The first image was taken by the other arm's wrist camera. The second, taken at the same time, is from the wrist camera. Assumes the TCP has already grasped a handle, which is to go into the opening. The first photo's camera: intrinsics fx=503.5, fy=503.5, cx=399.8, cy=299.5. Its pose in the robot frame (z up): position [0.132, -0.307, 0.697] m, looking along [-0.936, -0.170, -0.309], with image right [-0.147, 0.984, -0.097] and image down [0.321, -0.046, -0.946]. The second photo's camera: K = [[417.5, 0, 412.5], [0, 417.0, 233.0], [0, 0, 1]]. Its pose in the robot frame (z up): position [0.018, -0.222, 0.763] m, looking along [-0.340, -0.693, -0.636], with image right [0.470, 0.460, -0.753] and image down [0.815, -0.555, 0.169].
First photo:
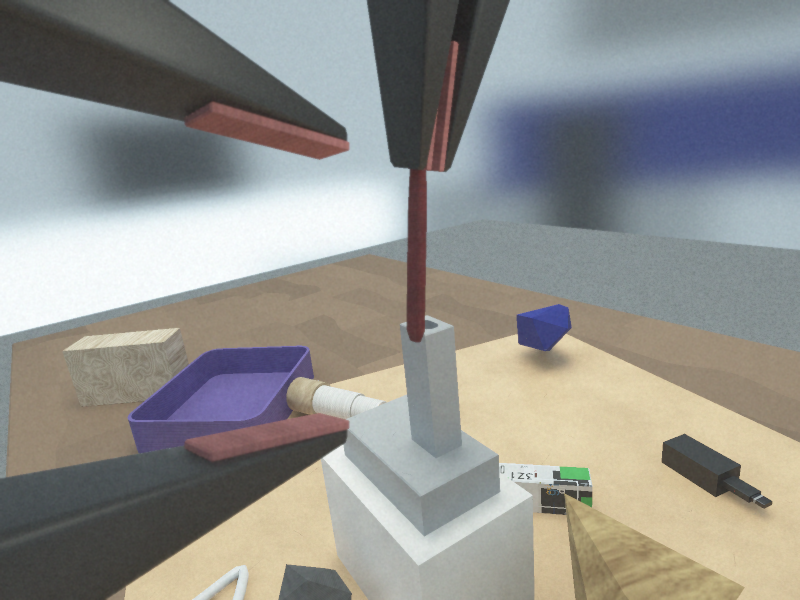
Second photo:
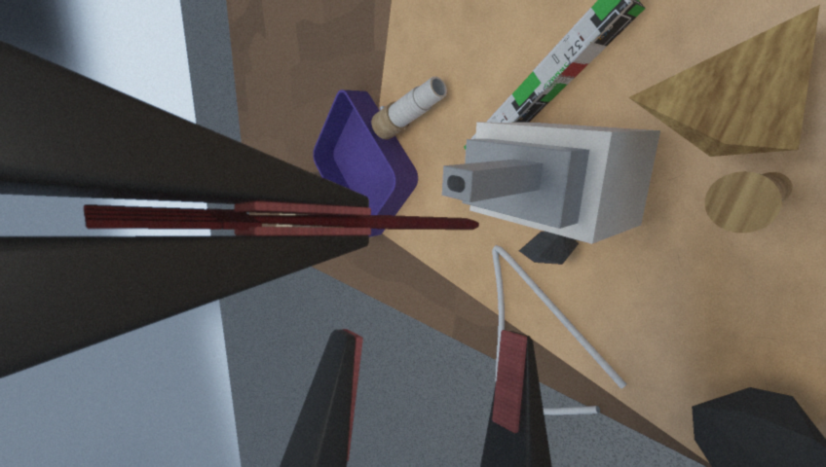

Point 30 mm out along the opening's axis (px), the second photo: (405, 190)
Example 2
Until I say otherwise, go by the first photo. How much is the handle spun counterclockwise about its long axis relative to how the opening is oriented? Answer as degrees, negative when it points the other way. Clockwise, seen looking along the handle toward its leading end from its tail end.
1
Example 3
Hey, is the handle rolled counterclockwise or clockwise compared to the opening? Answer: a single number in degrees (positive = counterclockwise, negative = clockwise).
1
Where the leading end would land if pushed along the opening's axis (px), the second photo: (478, 223)
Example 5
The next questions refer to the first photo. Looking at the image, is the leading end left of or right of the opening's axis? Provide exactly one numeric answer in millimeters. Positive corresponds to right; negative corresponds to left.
-4.7
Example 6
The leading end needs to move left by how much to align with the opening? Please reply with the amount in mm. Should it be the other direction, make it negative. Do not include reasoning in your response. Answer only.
-4.7
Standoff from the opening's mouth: 2.0 mm
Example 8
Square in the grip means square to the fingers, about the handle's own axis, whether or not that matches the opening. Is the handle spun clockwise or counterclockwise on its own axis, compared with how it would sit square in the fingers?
Clockwise
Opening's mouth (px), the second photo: (456, 183)
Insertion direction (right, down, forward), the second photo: [0.75, -0.17, 0.64]
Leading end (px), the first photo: (415, 340)
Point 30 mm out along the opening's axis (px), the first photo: (419, 251)
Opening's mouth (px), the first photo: (426, 324)
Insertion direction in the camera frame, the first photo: [0.10, 0.95, 0.31]
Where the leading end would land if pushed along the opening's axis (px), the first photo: (415, 345)
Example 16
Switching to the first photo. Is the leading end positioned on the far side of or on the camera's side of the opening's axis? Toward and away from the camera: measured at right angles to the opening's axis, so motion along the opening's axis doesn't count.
Camera's side
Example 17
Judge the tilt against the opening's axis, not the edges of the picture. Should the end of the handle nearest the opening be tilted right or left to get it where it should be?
right
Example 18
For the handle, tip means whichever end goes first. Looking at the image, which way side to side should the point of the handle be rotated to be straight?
Right
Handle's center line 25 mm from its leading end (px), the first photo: (416, 272)
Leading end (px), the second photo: (475, 224)
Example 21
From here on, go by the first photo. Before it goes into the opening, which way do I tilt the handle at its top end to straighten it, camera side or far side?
Camera side
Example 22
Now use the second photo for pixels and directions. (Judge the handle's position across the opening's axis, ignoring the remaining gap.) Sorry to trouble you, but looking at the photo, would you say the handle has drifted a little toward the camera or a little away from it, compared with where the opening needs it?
toward
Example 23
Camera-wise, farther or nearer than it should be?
Nearer
